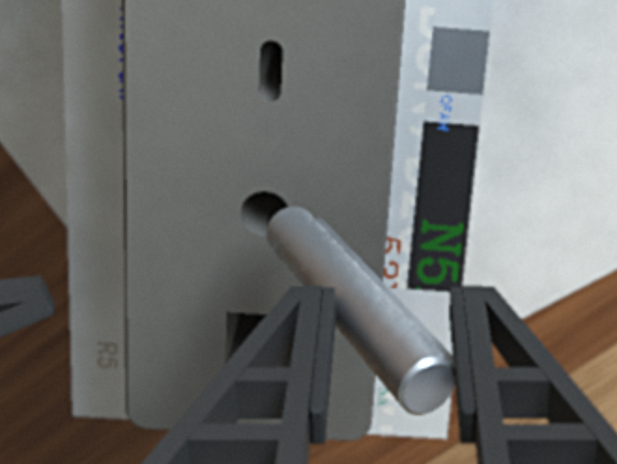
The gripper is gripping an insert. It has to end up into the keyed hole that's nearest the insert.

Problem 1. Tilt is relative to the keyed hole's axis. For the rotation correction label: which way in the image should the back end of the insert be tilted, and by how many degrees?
Left, 26°
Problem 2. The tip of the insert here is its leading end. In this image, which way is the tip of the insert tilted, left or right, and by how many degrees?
Left, 26 degrees
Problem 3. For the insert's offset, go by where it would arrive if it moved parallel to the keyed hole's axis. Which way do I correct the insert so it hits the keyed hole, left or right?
left
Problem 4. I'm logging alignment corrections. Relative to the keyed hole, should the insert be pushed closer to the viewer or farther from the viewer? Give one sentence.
It should be pushed farther from the viewer.
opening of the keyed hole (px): [265, 213]
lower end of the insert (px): [289, 228]
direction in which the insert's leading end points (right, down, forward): [-0.44, -0.32, 0.84]
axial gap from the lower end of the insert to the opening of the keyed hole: 9.9 mm
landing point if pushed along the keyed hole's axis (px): [293, 204]
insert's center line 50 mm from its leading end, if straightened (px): [254, 404]
